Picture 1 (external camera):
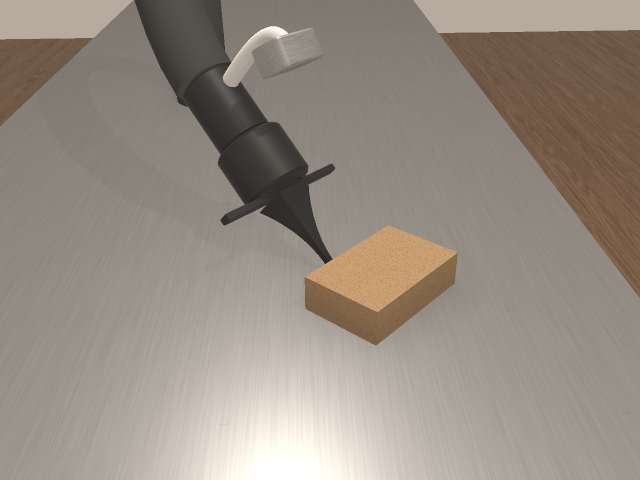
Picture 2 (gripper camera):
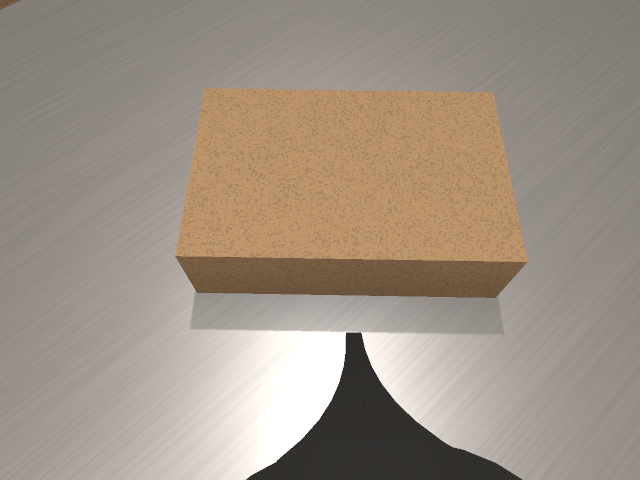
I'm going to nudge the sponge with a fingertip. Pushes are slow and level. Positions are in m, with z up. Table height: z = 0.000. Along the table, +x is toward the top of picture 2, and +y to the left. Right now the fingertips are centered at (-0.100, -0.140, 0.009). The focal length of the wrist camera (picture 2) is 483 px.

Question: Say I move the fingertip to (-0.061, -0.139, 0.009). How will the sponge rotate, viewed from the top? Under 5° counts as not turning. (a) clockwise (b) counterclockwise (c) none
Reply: c

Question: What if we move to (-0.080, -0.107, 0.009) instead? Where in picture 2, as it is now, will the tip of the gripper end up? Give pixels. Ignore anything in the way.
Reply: (253, 278)

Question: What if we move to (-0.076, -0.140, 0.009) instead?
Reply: (351, 268)

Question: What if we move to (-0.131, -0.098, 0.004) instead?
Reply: (213, 444)

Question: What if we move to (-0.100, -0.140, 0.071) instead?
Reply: (371, 251)
